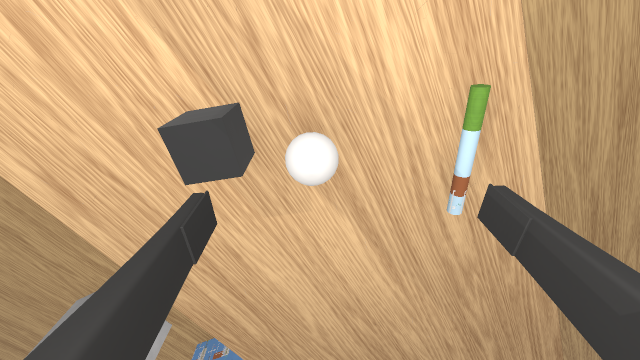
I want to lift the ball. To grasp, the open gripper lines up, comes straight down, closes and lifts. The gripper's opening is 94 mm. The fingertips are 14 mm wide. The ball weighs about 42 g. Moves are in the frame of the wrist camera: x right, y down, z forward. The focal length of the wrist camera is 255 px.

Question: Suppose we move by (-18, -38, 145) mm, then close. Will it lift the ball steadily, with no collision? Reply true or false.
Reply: true

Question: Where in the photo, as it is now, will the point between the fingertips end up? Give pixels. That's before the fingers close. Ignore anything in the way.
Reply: (310, 148)
